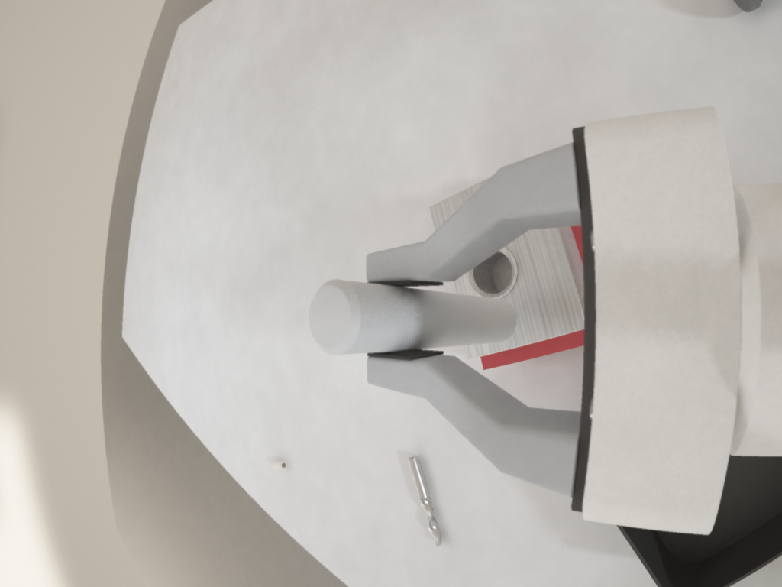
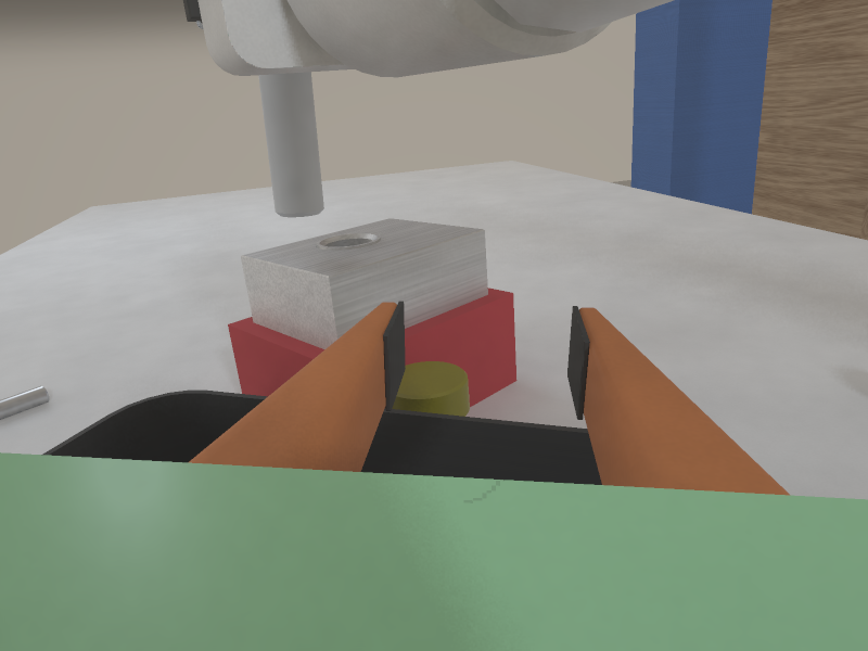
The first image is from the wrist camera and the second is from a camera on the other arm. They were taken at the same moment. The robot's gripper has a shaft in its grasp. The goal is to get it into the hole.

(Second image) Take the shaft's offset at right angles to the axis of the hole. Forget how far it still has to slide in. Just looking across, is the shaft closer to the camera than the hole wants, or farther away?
closer
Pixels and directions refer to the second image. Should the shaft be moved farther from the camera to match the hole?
Yes
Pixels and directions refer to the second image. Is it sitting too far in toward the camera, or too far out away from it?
Too far in toward the camera
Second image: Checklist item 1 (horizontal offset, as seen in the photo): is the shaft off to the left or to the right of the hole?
Left
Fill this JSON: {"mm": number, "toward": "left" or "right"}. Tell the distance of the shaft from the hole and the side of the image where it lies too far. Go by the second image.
{"mm": 19.8, "toward": "left"}
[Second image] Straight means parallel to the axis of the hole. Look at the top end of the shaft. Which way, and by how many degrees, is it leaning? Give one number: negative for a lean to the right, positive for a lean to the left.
-3°
